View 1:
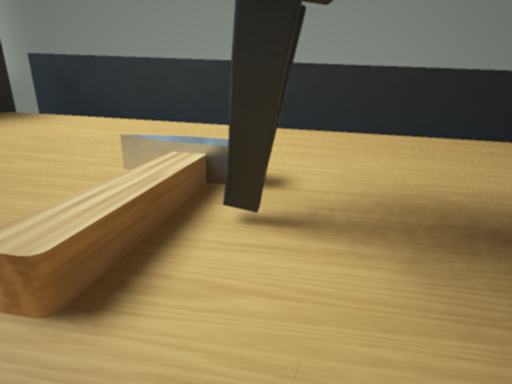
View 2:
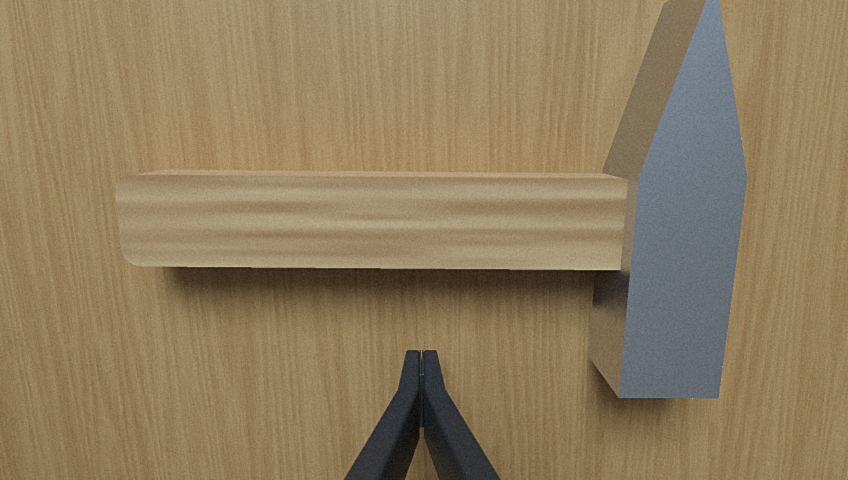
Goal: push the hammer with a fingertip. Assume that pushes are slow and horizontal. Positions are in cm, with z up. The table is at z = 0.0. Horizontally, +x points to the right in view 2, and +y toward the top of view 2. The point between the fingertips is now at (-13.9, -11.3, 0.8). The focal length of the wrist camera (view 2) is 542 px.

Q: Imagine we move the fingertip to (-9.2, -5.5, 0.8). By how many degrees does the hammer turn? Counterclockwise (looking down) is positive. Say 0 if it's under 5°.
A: -31

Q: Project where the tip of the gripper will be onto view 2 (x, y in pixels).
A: (572, 204)
